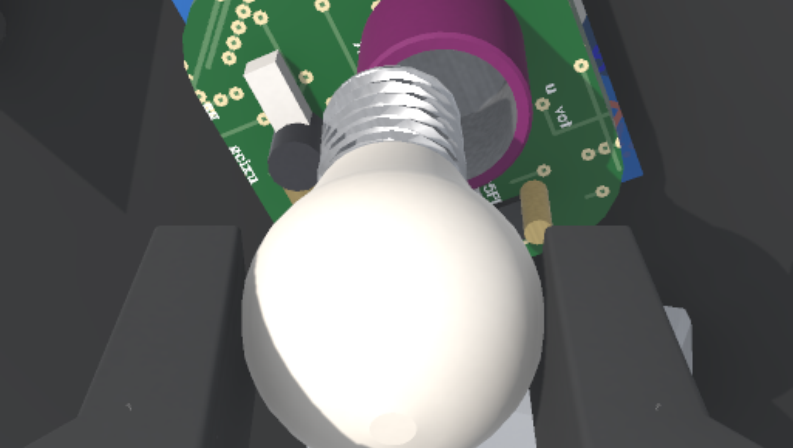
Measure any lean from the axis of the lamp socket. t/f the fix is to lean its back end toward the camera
true

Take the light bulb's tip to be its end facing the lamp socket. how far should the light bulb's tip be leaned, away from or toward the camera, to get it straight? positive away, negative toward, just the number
+3°

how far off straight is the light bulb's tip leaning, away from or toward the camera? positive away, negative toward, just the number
-3°

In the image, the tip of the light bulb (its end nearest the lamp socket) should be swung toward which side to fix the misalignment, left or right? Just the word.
right

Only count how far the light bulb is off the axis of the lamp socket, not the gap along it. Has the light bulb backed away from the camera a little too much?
No

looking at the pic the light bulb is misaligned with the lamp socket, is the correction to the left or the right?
to the right
